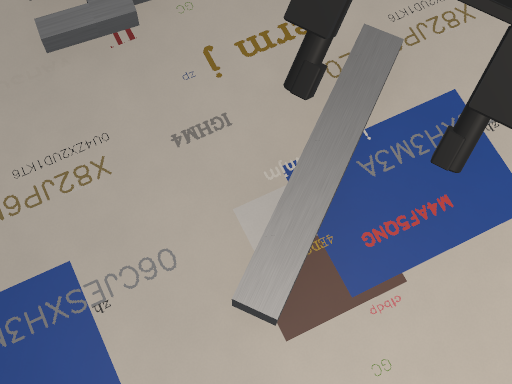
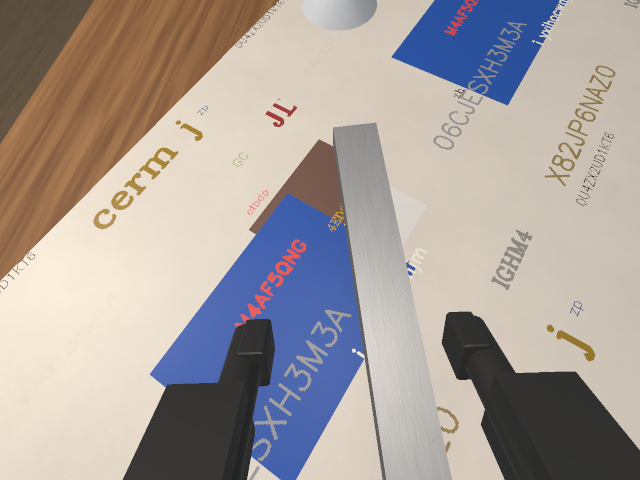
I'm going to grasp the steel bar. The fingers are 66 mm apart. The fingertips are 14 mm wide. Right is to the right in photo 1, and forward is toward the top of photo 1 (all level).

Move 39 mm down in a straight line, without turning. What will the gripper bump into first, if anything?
The table
